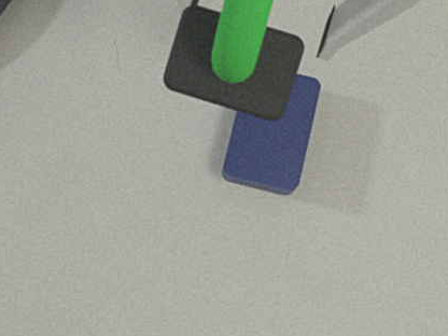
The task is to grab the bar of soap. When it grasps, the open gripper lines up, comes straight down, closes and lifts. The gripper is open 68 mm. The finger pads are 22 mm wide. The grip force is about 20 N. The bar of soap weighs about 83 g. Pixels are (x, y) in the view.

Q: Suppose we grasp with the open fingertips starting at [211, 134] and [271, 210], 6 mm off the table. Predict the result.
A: It slips out as the fingers close.
